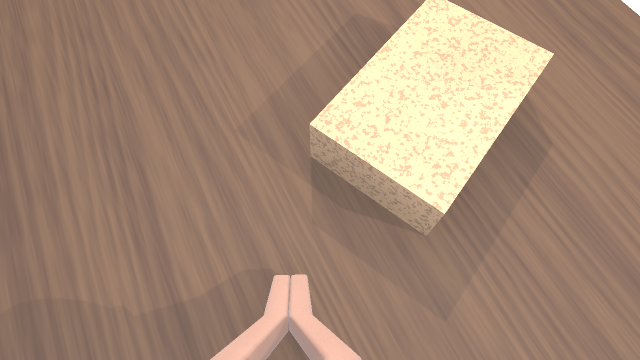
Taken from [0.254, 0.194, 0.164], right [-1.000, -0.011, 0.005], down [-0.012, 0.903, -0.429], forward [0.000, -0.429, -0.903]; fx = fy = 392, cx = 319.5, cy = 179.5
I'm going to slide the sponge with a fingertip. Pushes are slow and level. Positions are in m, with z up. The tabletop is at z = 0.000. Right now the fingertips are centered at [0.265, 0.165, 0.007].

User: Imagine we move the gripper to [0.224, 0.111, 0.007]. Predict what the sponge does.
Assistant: It slides along with almost no turn.

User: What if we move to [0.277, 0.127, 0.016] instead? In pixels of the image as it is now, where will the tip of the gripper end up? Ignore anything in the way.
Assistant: [266, 187]

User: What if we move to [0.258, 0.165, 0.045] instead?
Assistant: [305, 260]
